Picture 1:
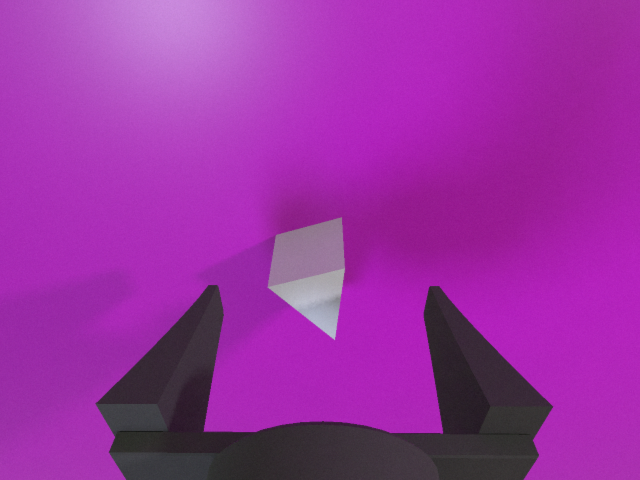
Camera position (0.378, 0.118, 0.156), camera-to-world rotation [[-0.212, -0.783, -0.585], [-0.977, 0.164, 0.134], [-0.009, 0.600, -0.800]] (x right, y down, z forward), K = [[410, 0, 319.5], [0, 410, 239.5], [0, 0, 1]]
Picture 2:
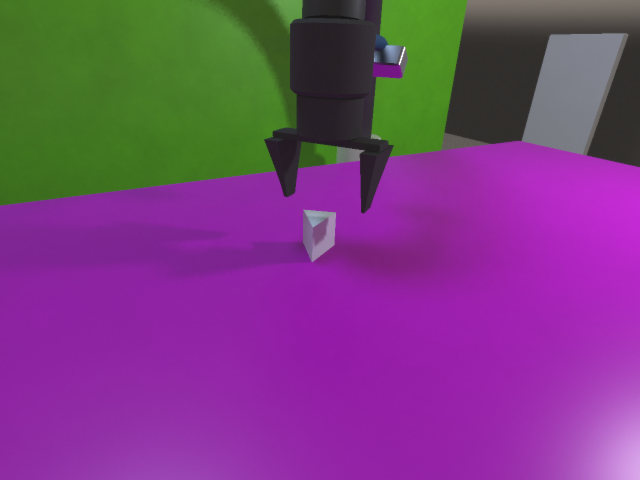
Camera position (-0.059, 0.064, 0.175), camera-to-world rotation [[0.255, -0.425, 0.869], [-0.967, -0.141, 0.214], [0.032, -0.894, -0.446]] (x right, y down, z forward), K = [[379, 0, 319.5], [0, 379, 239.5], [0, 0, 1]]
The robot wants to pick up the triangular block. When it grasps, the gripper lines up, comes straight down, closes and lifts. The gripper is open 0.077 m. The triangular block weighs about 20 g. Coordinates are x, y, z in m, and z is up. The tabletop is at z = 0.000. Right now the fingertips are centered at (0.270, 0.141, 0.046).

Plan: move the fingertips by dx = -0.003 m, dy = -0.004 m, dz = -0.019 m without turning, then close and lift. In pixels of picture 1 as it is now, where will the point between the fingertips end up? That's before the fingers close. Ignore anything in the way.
(335, 270)

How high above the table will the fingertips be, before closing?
0.027 m

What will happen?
It's held firmly, and lifts cleanly.

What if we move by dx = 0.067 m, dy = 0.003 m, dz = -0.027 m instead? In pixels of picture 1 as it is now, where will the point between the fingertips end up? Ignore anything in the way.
(272, 103)

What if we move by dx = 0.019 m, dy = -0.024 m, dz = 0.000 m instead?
(381, 250)

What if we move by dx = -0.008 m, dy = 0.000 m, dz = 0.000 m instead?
(327, 314)
